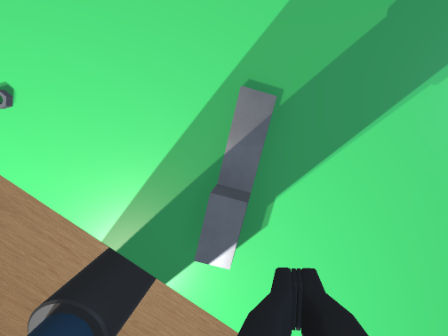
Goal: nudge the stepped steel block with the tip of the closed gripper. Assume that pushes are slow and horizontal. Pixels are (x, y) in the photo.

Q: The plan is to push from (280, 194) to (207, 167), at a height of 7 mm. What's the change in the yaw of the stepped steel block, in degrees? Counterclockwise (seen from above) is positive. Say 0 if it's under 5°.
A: 53
